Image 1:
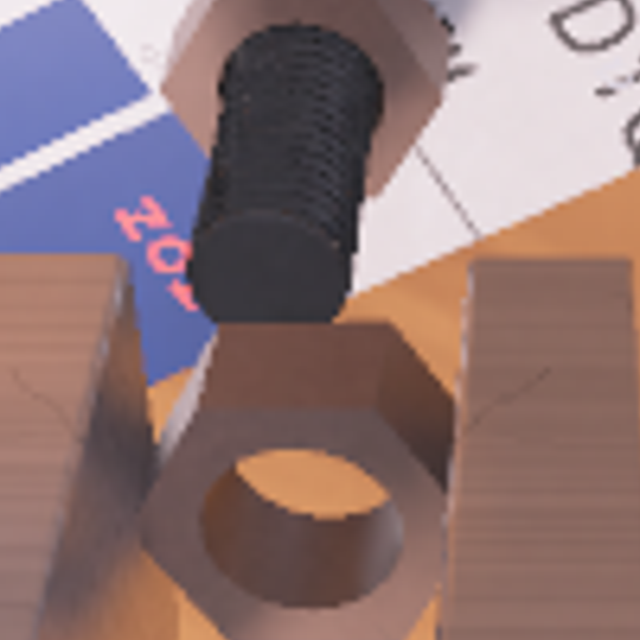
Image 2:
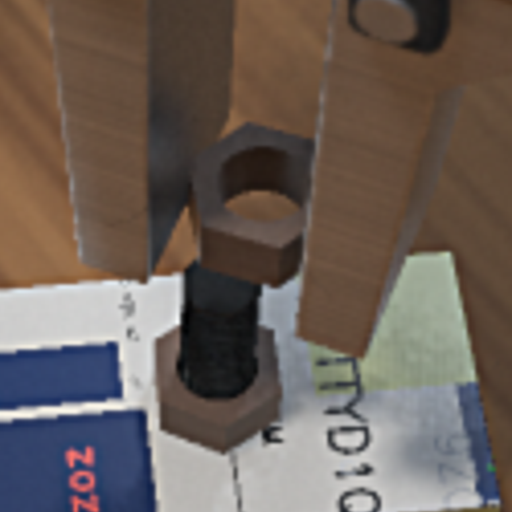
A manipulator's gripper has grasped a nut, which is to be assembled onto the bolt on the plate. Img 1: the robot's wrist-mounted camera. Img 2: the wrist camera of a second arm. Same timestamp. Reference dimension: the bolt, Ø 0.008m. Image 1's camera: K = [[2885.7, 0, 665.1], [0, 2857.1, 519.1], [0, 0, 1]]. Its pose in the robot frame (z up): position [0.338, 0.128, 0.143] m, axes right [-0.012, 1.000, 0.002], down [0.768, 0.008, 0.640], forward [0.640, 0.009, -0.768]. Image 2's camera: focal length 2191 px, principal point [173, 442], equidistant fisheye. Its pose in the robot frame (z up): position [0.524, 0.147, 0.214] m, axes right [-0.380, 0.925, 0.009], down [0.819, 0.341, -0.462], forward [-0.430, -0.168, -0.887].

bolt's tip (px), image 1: [267, 281]
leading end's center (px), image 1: [321, 438]
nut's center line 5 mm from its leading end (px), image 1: [307, 506]
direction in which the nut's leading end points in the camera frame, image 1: [0.03, -0.60, 0.80]
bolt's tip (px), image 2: [222, 281]
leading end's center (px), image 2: [261, 227]
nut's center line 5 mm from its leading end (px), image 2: [263, 195]
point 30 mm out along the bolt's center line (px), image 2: [231, 100]
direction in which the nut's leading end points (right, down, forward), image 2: [0.00, 0.51, 0.86]
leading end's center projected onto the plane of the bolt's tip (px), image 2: [255, 293]
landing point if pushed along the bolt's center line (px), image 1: [344, 283]
